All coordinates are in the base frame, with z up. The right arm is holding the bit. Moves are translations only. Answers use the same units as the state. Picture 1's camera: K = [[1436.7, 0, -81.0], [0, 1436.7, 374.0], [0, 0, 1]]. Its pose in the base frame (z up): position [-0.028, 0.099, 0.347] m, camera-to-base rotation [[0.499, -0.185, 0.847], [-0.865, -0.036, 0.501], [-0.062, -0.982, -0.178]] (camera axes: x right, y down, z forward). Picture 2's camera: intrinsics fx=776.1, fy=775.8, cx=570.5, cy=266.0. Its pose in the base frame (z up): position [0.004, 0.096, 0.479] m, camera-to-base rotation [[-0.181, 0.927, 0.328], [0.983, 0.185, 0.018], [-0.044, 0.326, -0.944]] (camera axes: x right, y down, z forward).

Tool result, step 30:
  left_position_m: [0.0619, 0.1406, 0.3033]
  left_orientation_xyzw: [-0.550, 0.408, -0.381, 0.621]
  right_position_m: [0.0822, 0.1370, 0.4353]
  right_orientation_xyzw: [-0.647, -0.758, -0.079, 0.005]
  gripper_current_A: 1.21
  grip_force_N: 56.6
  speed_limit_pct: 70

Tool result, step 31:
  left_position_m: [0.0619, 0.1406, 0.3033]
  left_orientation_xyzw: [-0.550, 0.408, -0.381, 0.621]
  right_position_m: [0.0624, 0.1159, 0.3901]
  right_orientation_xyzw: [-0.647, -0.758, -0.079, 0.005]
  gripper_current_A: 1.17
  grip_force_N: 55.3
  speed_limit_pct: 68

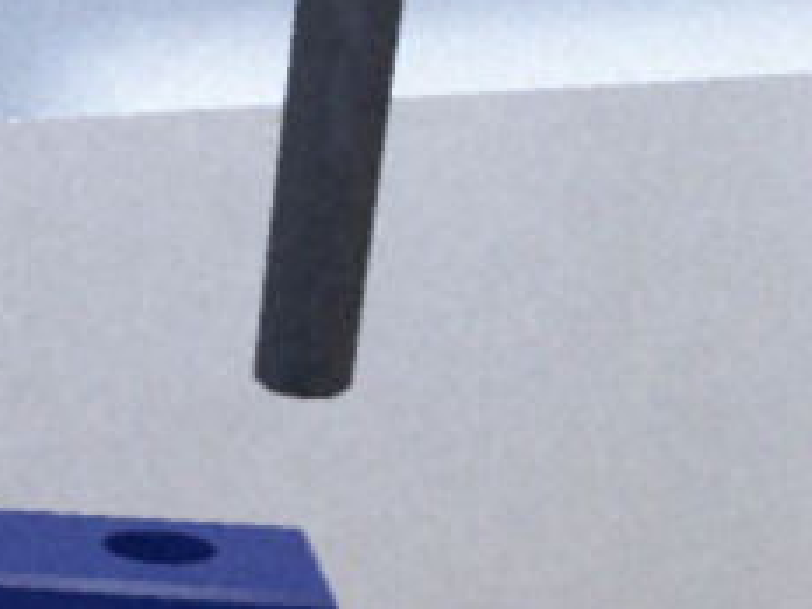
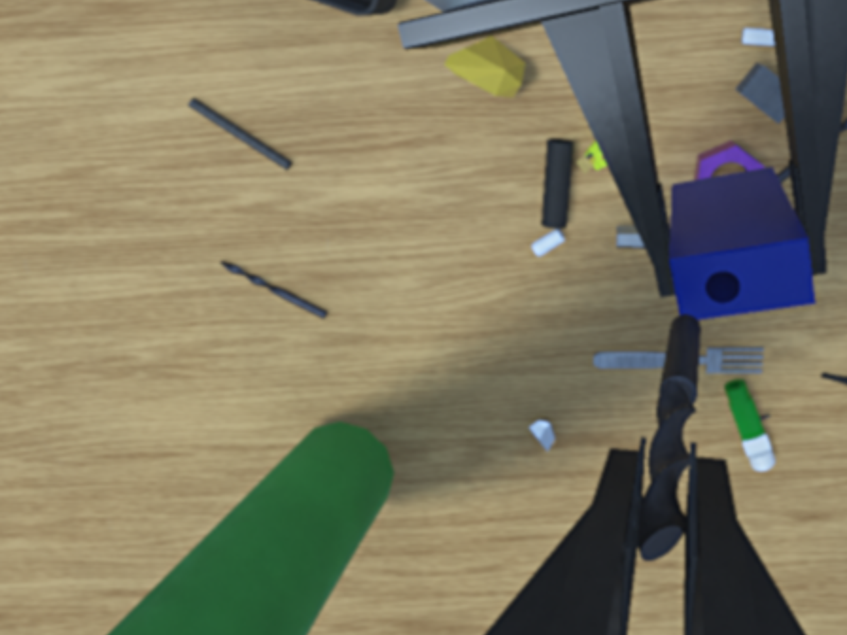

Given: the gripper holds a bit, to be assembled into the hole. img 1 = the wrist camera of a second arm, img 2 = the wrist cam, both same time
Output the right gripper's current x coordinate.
0.0624

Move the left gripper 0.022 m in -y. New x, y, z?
[0.0619, 0.1186, 0.3033]

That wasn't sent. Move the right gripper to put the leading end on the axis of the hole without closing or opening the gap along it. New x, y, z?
[0.0556, 0.1227, 0.3909]
